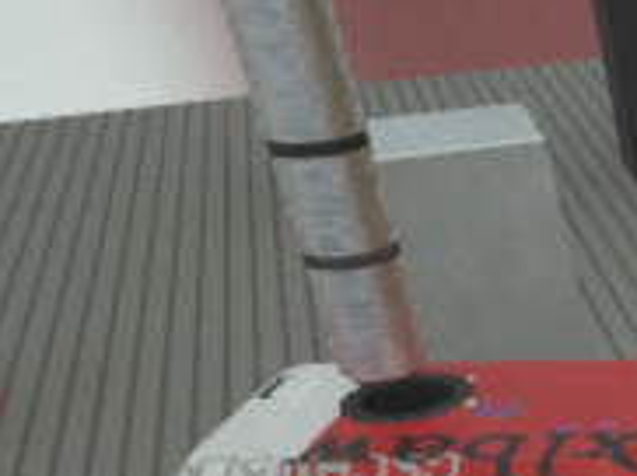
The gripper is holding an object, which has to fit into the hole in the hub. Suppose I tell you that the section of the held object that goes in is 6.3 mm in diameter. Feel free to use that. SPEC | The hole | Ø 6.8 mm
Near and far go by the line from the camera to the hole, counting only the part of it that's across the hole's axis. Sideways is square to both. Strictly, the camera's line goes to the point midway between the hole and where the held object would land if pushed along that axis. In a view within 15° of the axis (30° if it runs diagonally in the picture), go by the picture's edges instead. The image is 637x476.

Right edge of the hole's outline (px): (454, 389)
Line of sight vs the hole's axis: 69°
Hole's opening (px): (407, 397)
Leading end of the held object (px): (389, 376)
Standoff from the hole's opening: 2.3 mm
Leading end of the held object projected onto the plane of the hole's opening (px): (397, 404)
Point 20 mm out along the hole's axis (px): (327, 122)
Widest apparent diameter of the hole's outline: 96 px
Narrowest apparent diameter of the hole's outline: 33 px
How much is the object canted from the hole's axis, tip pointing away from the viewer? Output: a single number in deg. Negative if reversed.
0
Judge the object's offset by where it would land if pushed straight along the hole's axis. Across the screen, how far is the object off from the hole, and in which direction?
0.9 mm to the left
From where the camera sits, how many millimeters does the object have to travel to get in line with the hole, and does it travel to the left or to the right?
0.9 mm, to the right
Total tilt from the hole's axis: 0°
